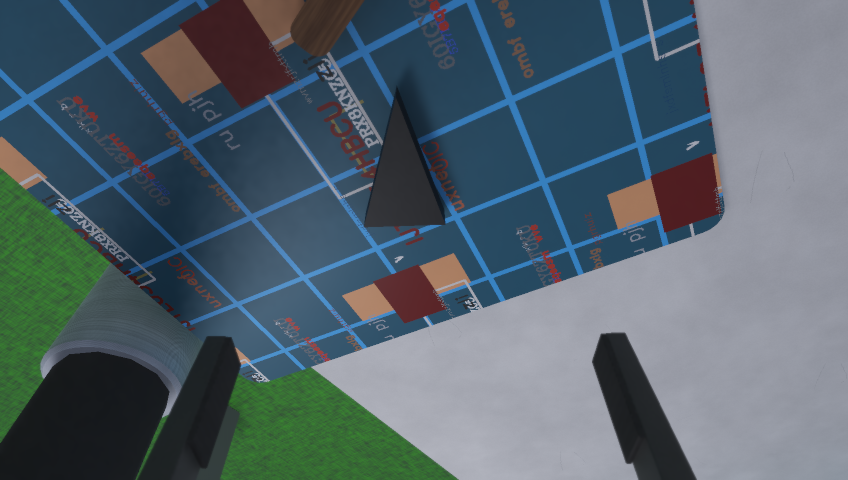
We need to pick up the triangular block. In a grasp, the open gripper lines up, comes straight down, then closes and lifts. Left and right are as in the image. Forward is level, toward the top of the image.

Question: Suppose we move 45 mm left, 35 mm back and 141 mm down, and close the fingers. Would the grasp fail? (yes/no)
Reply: yes

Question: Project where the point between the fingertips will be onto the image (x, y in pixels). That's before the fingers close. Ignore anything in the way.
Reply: (330, 178)

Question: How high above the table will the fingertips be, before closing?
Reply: 4 mm

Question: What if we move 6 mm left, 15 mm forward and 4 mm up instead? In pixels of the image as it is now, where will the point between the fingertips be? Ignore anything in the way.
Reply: (390, 321)

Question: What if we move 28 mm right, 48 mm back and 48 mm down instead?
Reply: (489, 330)

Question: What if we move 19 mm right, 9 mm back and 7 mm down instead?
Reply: (484, 348)

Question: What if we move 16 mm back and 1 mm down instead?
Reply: (417, 382)
